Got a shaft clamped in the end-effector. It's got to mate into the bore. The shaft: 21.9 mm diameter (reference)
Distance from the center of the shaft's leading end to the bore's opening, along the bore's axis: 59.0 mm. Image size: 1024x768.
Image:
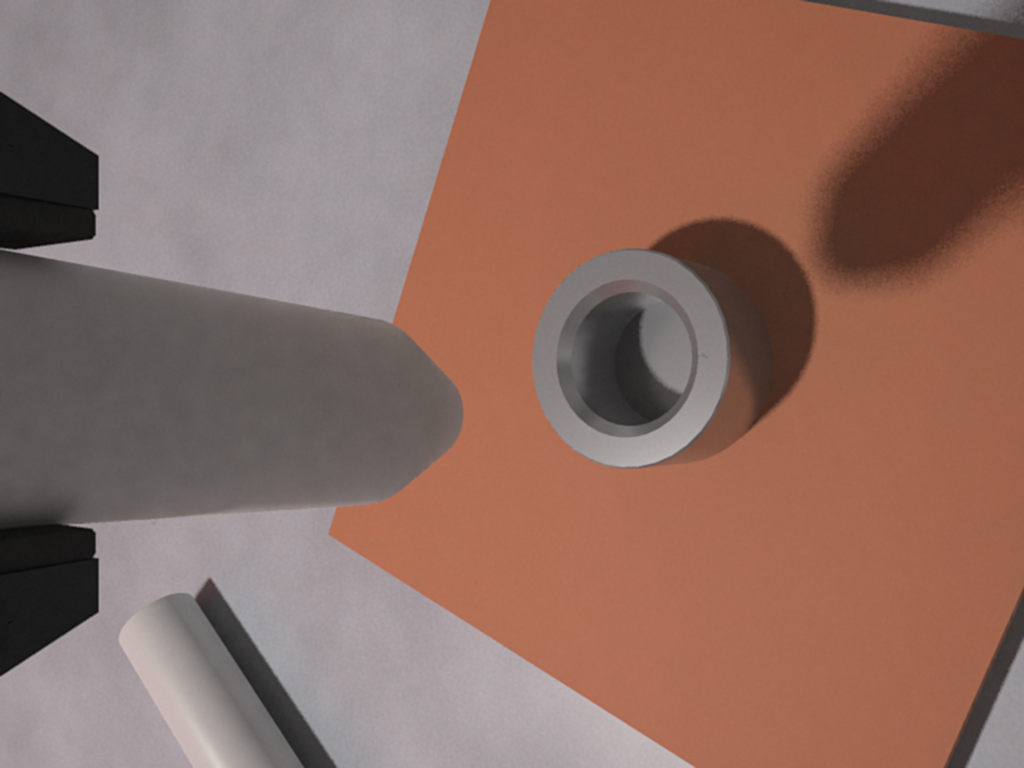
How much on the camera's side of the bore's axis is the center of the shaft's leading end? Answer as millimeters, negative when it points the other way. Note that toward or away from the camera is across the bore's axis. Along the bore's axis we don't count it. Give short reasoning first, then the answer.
Tip at (425, 414), bore at (624, 358)
Gap along the axis ≈ 59.0 mm
Pushed straight in, it lands at (633, 413)
Its miss has a component of 11.3 px toward the camera
Scale that way ≈ 5.07 px/mm
Offset = 11.3 / 5.07 = 2.2 mm
So: +2.2
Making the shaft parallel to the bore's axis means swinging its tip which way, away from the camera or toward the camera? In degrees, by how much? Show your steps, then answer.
If it were straight, the shaft would be seen about 38° from end-on
It's seen about 35° from end-on
Its tail end leans 38 - 35 = 3° toward the camera, so its tip points away from the camera
So: 3° toward
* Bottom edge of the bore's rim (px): (621, 426)
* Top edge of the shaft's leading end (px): (428, 369)
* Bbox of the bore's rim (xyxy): [565, 290, 687, 426]
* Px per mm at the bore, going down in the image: 5.6
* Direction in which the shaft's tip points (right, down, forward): [0.51, 0.06, 0.86]
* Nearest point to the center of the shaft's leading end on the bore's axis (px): (415, 339)
